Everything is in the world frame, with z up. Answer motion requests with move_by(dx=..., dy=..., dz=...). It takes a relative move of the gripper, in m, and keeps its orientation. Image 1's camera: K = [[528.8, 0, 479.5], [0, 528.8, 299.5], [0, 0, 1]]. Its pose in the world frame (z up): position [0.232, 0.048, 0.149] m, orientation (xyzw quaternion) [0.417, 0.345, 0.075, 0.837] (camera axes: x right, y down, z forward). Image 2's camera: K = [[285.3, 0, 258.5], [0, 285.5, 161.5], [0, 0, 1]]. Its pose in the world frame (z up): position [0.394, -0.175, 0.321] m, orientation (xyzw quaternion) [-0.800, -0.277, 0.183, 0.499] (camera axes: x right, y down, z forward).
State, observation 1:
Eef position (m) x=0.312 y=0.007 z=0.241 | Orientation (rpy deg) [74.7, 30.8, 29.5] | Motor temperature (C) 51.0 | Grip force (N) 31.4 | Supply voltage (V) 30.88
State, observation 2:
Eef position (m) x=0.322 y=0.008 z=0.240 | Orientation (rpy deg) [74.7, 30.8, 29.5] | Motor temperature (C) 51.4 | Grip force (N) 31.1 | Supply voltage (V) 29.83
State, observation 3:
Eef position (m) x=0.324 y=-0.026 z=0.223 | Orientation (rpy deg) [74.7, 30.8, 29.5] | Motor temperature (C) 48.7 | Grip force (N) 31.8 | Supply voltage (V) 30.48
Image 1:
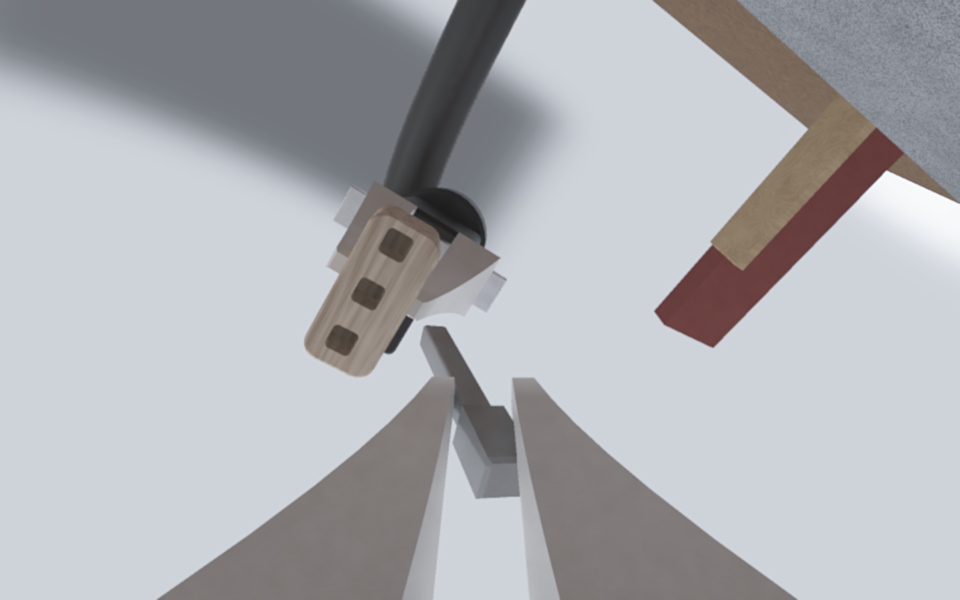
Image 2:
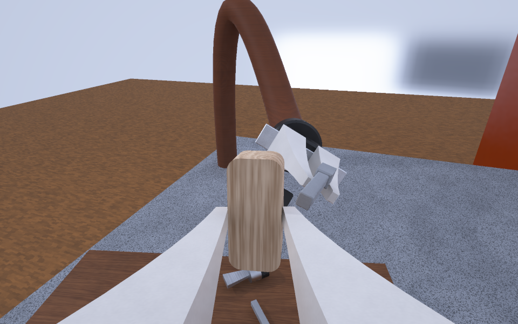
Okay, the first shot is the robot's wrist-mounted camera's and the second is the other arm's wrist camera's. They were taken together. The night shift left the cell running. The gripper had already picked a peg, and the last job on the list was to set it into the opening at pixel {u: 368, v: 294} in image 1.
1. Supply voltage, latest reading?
30.48 V
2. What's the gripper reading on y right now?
-0.026
